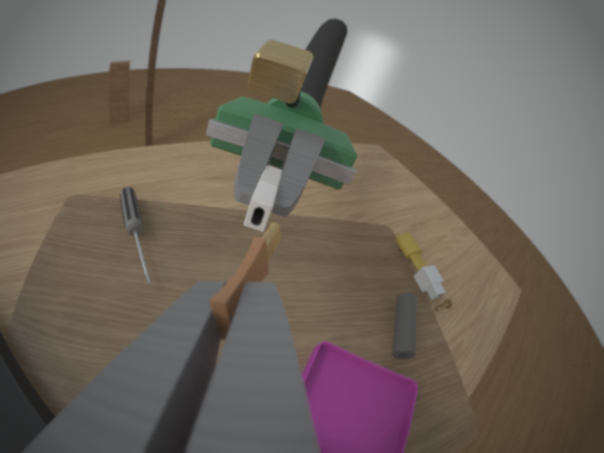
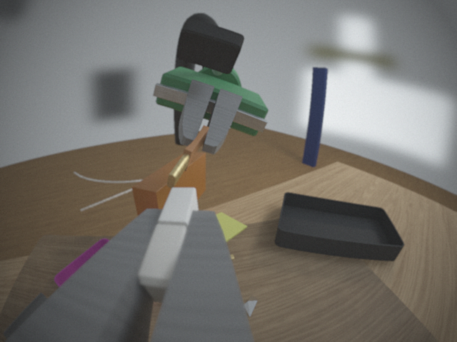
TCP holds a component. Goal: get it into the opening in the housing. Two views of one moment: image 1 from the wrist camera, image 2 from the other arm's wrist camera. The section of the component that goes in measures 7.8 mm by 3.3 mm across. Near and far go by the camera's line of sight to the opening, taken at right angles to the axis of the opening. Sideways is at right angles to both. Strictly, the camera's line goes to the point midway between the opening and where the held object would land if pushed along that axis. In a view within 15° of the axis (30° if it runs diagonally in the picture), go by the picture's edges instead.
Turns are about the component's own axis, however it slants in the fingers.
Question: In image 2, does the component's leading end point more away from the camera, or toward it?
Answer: toward
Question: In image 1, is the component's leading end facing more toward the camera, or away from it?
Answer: away
